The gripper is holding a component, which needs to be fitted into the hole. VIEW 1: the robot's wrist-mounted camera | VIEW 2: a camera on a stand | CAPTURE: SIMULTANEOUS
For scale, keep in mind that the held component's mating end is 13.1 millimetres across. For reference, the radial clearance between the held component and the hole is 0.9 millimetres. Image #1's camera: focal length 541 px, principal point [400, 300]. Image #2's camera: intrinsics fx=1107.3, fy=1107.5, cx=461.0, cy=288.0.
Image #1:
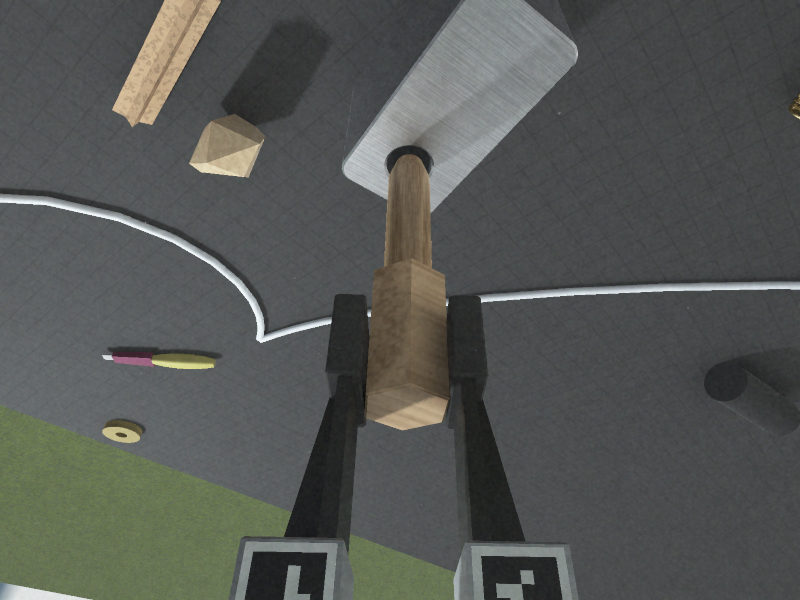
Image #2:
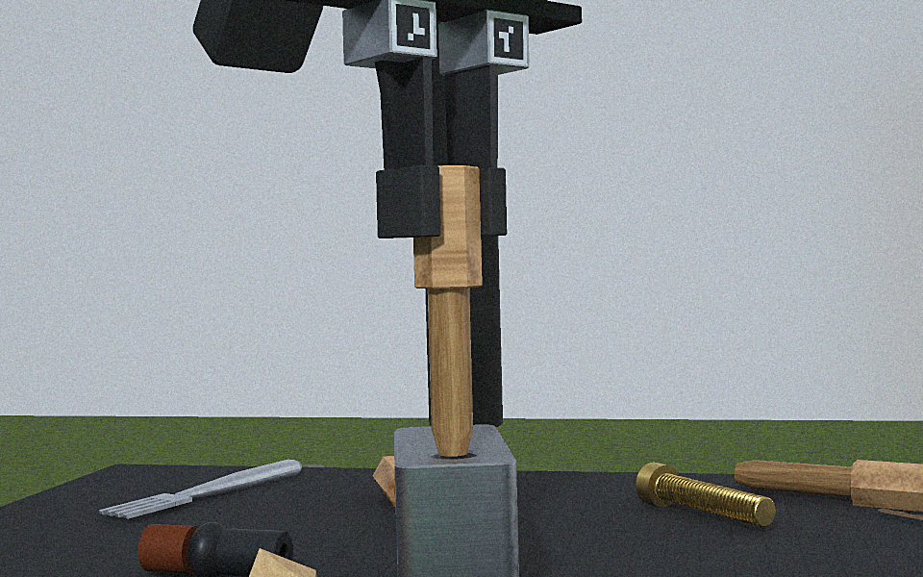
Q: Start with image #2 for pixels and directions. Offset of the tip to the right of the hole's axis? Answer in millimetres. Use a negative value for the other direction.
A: -0.2

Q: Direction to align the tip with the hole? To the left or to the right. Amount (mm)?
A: Right, 0.2 mm

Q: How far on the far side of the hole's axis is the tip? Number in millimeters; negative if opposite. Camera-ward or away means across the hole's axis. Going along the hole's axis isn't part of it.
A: 0.3

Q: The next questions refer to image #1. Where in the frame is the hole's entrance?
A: [409, 166]

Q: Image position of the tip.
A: [409, 165]

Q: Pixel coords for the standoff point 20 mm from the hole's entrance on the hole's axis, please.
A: [408, 206]

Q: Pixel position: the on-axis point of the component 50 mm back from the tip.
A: [407, 278]

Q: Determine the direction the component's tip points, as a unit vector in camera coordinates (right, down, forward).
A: [0.02, -0.76, 0.64]

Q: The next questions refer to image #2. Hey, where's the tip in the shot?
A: [452, 453]

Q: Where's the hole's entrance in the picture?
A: [453, 454]

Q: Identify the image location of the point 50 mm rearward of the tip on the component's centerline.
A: [448, 294]

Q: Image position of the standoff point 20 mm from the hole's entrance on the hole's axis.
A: [451, 390]

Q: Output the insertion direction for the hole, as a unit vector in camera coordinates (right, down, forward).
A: [0.03, 1.00, 0.03]

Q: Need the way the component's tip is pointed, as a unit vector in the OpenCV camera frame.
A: [0.03, 1.00, 0.03]

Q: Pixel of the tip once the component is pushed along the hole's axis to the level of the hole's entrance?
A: [452, 454]

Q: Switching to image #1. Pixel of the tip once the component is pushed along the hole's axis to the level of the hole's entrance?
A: [409, 165]
